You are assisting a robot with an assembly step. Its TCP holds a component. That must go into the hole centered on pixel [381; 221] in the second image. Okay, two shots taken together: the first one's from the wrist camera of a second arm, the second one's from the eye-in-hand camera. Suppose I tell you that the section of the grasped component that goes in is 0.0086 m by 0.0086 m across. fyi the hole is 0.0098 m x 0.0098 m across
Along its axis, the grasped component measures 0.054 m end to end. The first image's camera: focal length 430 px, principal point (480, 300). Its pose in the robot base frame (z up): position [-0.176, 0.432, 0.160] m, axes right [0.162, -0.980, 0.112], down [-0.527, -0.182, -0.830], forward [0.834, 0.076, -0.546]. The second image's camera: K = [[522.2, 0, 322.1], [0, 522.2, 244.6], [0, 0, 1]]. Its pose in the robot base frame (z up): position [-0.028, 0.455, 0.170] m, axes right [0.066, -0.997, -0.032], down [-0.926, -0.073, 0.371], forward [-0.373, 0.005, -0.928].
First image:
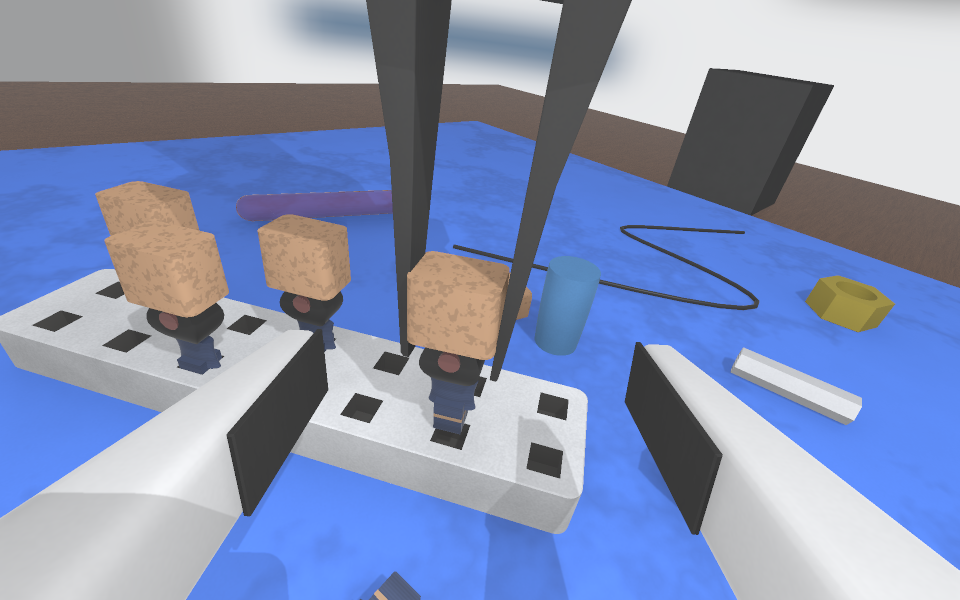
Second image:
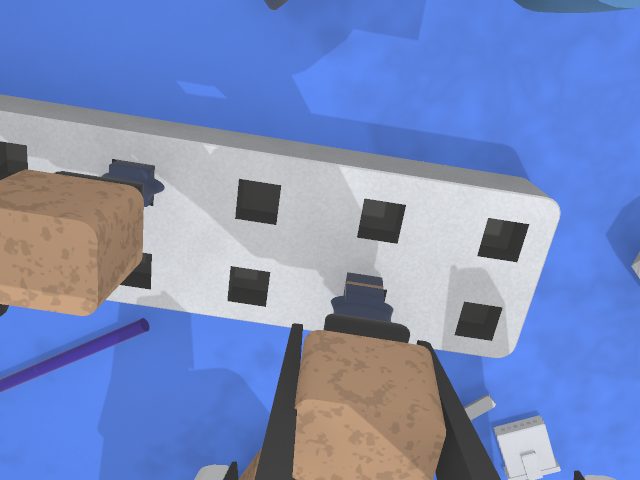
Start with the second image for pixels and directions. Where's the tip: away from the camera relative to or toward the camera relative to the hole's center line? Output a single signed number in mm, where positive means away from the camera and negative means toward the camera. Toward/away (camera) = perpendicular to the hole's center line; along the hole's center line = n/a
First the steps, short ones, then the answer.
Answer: The second image: tip at (361, 289), hole at (381, 221)
The first image: tip at (450, 421), hole at (470, 383)
Let g be the gap along the axis, d the offset away from the second image's camera, and s the offset to the right in the second image
s ≈ -6.8 mm
In the second image it looks 15.4 mm out along the axis: 0.34 g + 0.94 d + 0.08 s = 15.4
In the first image it looks -12.1 mm out along the axis: 0.72 g - 0.69 d + 0.1 s = -12.1
Solving: g = 0.3 mm, d = 16.9 mm
=> 16.9
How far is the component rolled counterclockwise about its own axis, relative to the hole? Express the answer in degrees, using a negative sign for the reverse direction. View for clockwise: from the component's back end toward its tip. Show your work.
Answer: Across its tip, its midline runs from (345, 287) to (378, 292)
Matched to the hole, that would run from (345, 286) to (378, 292)
So it's rolled about 1° counterclockwise
=> 1
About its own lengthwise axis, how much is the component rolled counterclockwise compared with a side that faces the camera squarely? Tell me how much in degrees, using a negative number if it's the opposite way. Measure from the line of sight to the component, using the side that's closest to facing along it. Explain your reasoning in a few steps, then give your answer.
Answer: Across its tip, its midline runs from (345, 287) to (378, 292)
Square to the camera, that would run from (345, 289) to (378, 289)
So it's rolled about 10° clockwise
=> -10
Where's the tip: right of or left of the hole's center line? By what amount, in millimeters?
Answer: 6.8 mm left
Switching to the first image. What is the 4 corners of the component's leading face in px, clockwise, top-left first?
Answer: (442, 408), (466, 414), (459, 434), (434, 427)
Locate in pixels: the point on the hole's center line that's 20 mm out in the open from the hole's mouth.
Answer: (476, 338)
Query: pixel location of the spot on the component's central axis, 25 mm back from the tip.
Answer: (454, 360)
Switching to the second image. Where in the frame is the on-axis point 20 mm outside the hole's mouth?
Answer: (388, 254)
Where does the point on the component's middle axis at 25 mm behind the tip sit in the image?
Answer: (362, 345)
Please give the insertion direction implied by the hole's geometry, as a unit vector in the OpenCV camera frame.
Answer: [0.03, -0.37, 0.93]
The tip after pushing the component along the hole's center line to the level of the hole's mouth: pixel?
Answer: (361, 289)
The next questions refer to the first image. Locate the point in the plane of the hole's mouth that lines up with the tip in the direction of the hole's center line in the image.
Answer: (450, 421)
